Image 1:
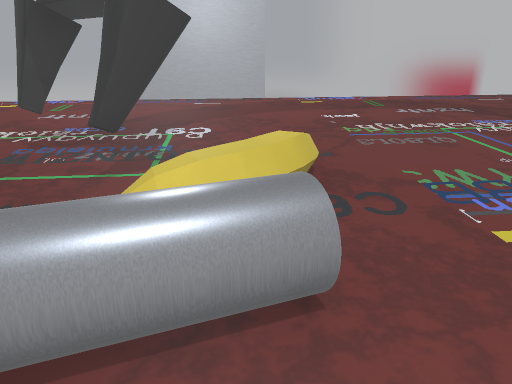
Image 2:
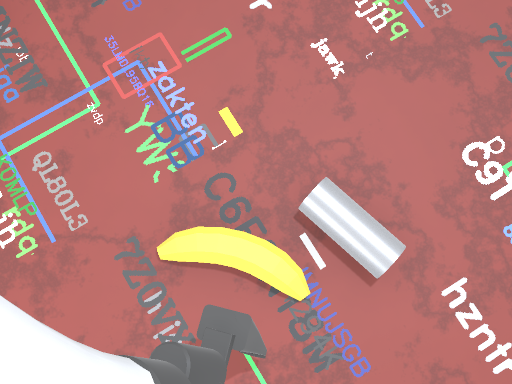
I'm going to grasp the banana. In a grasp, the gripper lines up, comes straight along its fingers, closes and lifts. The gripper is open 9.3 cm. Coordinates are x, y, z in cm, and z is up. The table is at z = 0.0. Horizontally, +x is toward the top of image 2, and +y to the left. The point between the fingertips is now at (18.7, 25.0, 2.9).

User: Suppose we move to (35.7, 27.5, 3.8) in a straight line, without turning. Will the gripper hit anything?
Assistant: No
